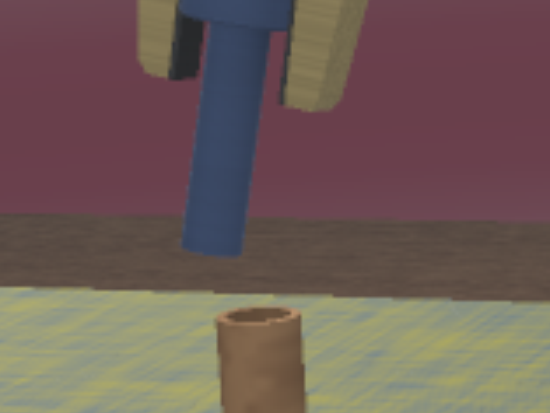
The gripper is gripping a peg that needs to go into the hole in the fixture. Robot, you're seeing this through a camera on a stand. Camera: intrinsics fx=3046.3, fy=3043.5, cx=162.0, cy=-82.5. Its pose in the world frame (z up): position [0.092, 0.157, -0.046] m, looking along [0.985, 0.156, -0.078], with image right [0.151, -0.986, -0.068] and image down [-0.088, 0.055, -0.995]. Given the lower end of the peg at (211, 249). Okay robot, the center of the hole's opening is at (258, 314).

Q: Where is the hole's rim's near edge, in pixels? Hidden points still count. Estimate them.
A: (258, 321)
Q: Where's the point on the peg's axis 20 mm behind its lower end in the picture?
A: (230, 105)
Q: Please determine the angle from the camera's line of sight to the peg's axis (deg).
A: 79°
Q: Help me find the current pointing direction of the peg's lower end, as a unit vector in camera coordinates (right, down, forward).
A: [-0.13, 0.99, 0.09]
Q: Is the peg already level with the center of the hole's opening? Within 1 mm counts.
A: no
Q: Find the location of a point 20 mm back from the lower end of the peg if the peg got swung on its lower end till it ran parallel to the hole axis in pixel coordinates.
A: (201, 104)
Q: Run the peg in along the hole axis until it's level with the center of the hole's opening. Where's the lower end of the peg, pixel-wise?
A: (216, 329)
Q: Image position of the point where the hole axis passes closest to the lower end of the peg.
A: (252, 236)
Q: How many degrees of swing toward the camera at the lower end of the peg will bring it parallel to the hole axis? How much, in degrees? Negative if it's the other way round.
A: 1
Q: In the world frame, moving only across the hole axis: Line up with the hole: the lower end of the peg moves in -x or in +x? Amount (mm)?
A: +x, 8.3 mm
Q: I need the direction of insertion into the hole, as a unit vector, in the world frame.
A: [0.00, 0.00, -1.00]
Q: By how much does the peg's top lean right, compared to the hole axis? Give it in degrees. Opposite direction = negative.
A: 11
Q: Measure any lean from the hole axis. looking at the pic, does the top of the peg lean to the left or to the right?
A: right
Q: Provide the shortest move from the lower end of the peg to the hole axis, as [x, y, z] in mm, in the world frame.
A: [8.3, -4.7, 0.0]
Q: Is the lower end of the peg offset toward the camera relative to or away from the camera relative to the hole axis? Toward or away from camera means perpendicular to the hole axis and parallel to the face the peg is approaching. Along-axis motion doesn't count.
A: toward
